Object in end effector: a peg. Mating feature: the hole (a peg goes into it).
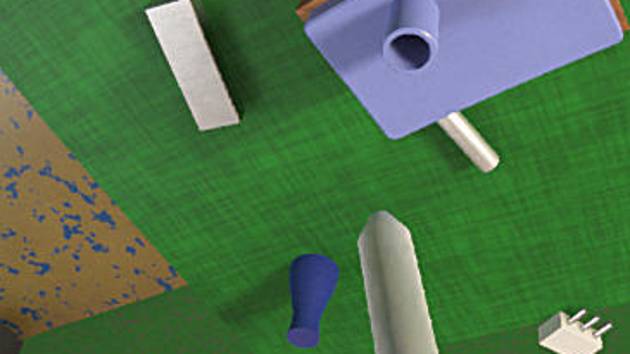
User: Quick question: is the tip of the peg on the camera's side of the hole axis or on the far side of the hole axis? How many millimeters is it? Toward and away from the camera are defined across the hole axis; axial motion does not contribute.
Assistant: 1 mm to the camera's side
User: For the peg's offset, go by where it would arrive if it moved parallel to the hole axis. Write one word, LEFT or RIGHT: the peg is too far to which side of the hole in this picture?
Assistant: LEFT
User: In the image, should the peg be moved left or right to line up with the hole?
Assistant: Right
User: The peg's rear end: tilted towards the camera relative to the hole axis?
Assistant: yes
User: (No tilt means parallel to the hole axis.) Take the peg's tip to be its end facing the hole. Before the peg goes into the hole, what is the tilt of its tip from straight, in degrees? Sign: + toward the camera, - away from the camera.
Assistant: -2°
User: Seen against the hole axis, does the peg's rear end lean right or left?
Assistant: right
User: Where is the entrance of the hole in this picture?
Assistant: [409, 52]
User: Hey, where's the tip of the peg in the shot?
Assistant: [380, 219]
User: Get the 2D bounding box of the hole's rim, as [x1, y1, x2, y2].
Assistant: [387, 33, 430, 70]
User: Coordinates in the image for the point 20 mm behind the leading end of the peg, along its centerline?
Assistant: [393, 284]
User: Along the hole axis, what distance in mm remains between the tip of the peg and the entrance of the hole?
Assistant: 77 mm
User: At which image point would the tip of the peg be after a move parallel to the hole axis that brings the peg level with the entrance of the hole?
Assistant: [401, 48]
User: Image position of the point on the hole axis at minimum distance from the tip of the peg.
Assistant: [391, 223]
